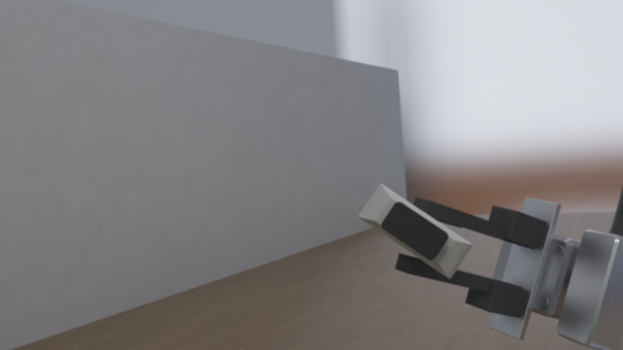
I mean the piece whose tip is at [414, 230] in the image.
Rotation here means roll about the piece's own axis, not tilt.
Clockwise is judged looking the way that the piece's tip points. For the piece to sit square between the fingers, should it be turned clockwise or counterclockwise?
Clockwise
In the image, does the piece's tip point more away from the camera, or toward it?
Toward
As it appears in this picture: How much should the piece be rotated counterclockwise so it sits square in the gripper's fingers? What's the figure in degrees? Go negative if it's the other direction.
18
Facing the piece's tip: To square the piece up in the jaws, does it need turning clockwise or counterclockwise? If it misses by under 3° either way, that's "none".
Counterclockwise
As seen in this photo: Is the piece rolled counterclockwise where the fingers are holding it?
No
